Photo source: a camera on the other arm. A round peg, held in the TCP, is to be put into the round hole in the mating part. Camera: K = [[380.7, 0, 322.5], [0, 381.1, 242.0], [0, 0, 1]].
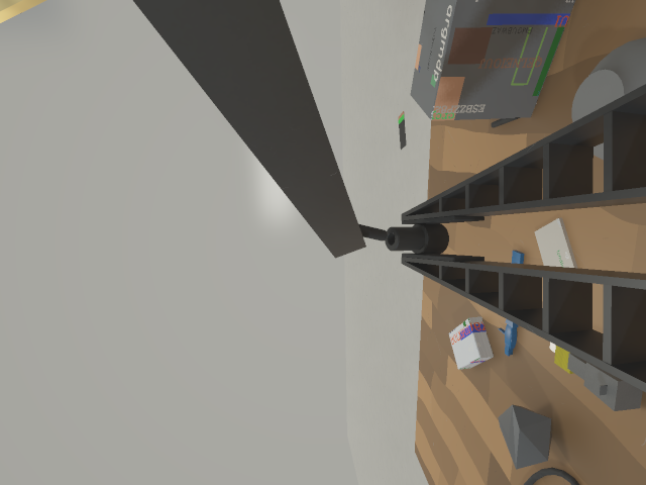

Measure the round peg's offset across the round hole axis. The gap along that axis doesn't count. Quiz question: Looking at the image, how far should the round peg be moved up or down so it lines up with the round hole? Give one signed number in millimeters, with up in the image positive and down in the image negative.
-1.2 mm

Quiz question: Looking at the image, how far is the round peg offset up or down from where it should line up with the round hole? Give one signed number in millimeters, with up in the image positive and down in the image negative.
+1.2 mm

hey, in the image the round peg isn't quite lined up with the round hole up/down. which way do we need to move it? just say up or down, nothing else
down

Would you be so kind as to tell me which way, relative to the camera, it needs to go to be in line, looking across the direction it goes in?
Toward the camera

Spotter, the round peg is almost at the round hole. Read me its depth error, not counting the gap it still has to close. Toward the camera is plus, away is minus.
-1.1 mm

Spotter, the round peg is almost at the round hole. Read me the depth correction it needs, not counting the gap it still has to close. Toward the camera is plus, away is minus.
+1.1 mm

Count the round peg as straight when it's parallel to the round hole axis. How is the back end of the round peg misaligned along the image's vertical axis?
Tilted up

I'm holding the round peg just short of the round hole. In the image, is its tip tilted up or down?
Down
